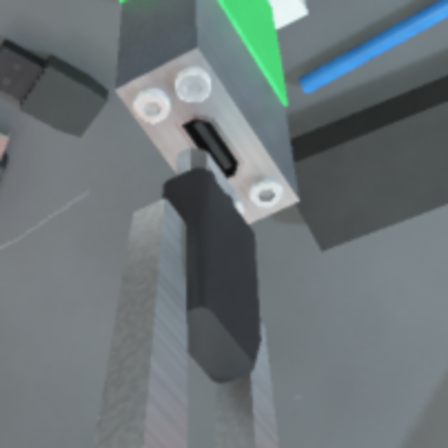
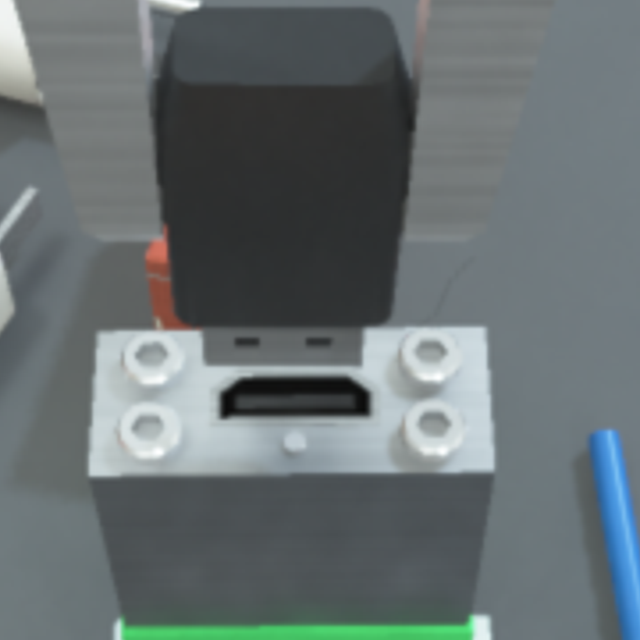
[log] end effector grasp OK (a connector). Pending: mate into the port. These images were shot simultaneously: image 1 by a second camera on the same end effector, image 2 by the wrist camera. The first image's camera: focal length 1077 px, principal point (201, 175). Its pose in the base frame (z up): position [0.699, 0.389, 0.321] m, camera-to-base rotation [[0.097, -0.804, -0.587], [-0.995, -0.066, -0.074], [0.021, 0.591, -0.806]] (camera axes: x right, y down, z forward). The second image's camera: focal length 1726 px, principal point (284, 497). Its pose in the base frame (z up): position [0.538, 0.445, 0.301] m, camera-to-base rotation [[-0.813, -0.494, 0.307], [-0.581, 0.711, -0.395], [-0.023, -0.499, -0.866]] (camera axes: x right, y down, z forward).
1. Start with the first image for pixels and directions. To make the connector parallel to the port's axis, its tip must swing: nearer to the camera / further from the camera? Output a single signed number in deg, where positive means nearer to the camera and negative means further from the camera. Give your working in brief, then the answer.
Tip at (209, 175)
30 mm back along its center line: (210, 302)
If it were straight, that would be at (215, 296)
The difference has a component of 6.0 px further from the camera
At about 5.02 px/mm, that's 6.0 / 5.02 = 1.2 mm
Its back end leans asin(1.2 / 30) = 2° that way, so its tip points nearer to the camera
=> -2

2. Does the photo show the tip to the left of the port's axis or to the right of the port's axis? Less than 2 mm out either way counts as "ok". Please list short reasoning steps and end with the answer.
Tip at (209, 175), port at (213, 148)
Gap along the axis ≈ 8.9 mm
Pushed straight in, it lands at (208, 145)
Its miss has a component of 4.9 px to the left
Scale that way ≈ 5.69 px/mm
Offset = 4.9 / 5.69 = 0.9 mm
=> ok

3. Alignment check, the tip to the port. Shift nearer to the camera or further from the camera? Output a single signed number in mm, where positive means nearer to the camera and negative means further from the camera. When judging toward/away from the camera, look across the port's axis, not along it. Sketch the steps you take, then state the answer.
The first image: tip at (209, 175), port at (213, 148)
The second image: tip at (283, 347), port at (295, 396)
Let g be the gap along the axis, d the offset away from the first image's camera, and s the offset to the right in the first image
s ≈ -0.9 mm
In the first image it looks 4.6 mm out along the axis: 0.57 g + 0.82 d = 4.6
In the second image it looks 4.5 mm out along the axis: 0.55 g - 0.4 d + 0.73 s = 4.5
Solving: g = 8.9 mm, d = -0.6 mm
=> -0.6
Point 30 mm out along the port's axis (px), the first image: (219, 259)
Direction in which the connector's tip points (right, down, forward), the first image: [0.00, -0.62, 0.78]
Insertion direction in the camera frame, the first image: [-0.02, -0.59, 0.81]
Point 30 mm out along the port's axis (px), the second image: (288, 187)
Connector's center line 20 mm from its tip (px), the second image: (283, 209)
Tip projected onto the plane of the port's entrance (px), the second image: (285, 401)
